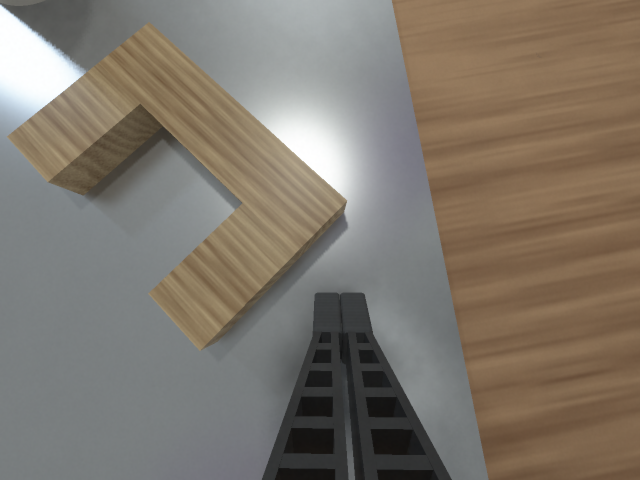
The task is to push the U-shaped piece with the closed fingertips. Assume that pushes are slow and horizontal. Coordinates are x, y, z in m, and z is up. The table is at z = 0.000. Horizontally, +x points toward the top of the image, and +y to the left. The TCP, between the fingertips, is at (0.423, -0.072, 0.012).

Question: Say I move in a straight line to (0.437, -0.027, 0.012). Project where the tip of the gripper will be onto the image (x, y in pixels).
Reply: (225, 270)

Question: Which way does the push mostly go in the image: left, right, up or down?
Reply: left

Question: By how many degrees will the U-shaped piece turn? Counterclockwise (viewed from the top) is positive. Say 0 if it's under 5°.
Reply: -13

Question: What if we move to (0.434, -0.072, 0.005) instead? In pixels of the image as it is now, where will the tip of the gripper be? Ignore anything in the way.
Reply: (337, 280)
